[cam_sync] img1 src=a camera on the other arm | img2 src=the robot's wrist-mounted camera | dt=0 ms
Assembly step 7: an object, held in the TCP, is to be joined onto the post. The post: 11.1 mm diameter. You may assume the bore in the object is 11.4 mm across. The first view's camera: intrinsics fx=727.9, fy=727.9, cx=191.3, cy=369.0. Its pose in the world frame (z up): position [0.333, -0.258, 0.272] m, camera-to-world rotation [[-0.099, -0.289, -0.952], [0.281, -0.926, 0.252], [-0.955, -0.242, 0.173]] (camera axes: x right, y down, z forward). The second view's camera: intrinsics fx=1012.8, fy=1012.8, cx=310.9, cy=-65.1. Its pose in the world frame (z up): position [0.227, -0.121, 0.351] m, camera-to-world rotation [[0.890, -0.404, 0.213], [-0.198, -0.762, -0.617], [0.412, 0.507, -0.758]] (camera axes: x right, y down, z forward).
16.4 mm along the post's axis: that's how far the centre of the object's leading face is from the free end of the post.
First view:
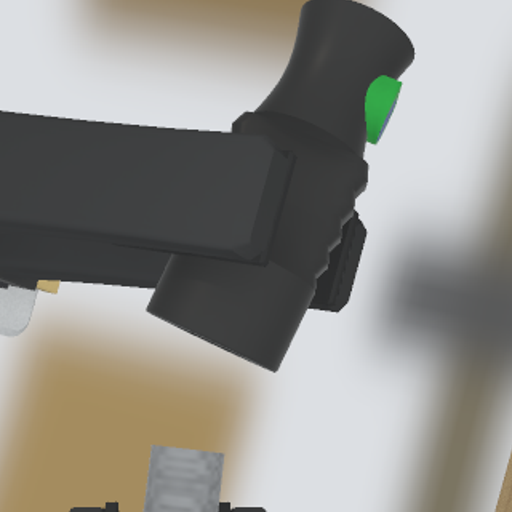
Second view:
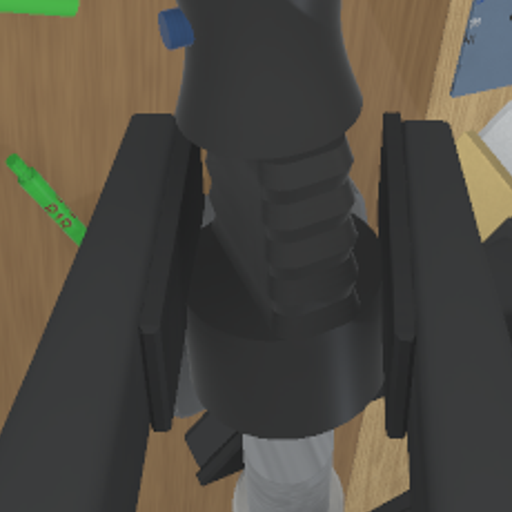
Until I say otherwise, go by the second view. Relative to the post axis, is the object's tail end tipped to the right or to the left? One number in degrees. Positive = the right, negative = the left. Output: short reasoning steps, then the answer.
Leading end at (289, 358)
30 mm back along its center line: (270, 128)
If it were straight, that would be at (289, 208)
The difference has a component of 18.7 px to the left
At about 10.55 px/mm, that's 18.7 / 10.55 = 1.8 mm
Its tail end leans asin(1.8 / 30) = 3° that way, so its leading end points to the right
Answer: -3
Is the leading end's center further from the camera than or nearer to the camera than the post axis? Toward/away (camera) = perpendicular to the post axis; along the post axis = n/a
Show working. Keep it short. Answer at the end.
The second view: leading end at (289, 358), post at (288, 434)
The first view: leading end at (210, 342), post at (188, 449)
Let g be the gap along the axis, d the offset away from the second view's camera, and s the offset to the right in the second view
s ≈ 0.2 mm
In the second view it looks 7.6 mm out along the axis: 0.36 g + 0.93 d = 7.6
In the first view it looks 16.4 mm out along the axis: 1.0 g = 16.4
Solving: g = 16.4 mm, d = 1.8 mm
Answer: Further
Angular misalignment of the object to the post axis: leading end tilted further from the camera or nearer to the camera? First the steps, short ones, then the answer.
Leading end at (289, 358)
30 mm back along its center line: (270, 128)
If it were straight, that would be at (289, 208)
The difference has a component of 91.2 px further from the camera
At about 8.91 px/mm, that's 91.2 / 8.91 = 10.2 mm
Its tail end leans asin(10.2 / 30) = 20° that way, so its leading end points nearer to the camera
Answer: Nearer
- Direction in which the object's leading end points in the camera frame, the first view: [-0.43, 0.90, 0.03]
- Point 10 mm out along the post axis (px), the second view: (288, 399)
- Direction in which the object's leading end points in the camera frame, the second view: [0.05, 0.92, 0.39]
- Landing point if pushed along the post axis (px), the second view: (289, 419)
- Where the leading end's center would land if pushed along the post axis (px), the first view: (197, 450)
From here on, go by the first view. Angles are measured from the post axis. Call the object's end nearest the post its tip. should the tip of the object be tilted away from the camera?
no
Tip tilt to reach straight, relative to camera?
8° toward the camera.
